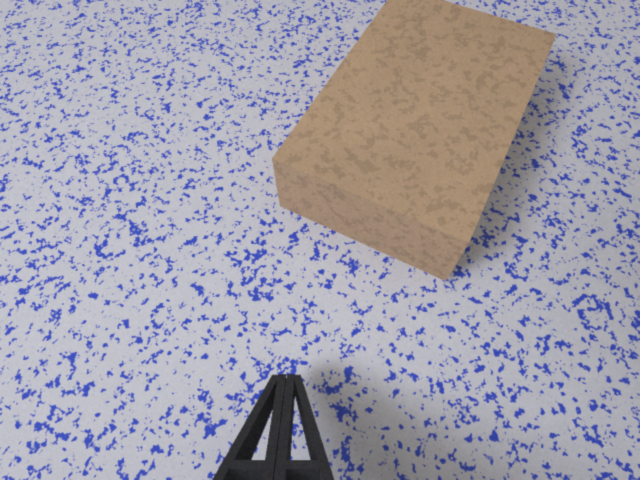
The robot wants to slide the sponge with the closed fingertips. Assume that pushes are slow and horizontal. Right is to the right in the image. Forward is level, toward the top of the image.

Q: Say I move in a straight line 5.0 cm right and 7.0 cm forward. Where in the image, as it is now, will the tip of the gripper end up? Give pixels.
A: (442, 165)

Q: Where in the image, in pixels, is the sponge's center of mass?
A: (419, 119)

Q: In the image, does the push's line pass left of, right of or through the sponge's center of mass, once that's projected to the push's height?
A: Right of it

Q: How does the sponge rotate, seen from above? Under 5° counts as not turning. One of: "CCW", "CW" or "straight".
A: CCW
